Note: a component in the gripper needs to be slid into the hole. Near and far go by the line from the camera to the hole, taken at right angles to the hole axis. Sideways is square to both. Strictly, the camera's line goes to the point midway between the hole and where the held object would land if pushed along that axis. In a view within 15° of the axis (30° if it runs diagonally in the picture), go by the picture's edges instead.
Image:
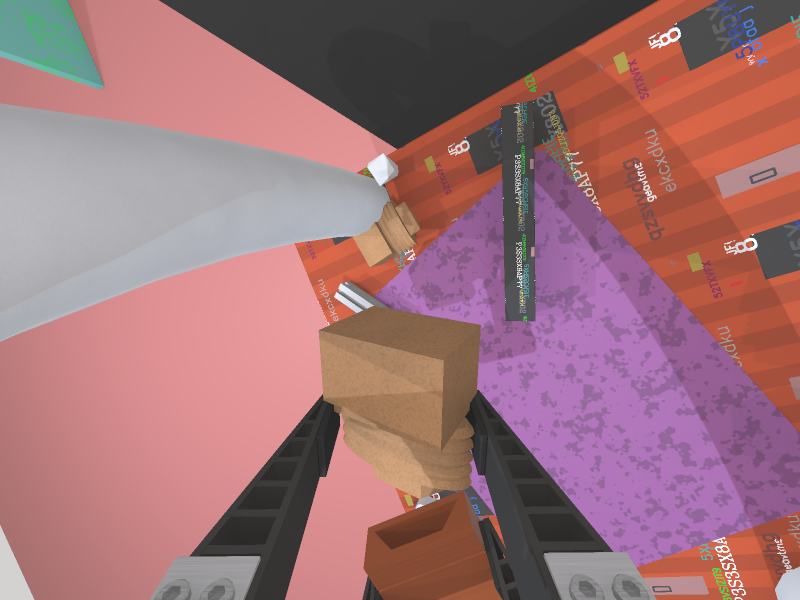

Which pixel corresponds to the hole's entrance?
(415,527)
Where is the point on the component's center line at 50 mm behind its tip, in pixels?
(401,371)
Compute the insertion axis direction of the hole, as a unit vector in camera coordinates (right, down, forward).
[0.43, 0.88, 0.22]
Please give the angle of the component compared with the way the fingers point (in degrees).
90.0°
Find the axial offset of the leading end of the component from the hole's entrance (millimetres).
27.8 mm
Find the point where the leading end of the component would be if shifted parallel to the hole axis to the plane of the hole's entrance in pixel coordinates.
(430,530)
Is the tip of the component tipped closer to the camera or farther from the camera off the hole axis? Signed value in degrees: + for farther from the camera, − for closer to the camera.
12.1
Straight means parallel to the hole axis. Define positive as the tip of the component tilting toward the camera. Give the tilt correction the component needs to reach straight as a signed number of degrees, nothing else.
12.1
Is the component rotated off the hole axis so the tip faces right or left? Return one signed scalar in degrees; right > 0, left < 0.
-22.8
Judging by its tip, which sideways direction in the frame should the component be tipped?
Right
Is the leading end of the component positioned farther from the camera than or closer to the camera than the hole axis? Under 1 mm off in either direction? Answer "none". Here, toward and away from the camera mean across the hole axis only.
Closer
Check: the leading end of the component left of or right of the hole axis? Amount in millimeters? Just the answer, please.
Right, 4.4 mm
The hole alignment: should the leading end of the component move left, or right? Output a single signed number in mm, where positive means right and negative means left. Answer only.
-4.4
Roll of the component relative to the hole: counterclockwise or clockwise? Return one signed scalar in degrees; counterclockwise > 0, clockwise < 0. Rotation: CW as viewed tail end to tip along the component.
-30.5
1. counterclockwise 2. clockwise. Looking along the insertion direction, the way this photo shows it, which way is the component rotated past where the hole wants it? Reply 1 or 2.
2
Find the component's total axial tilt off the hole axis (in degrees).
25.7°
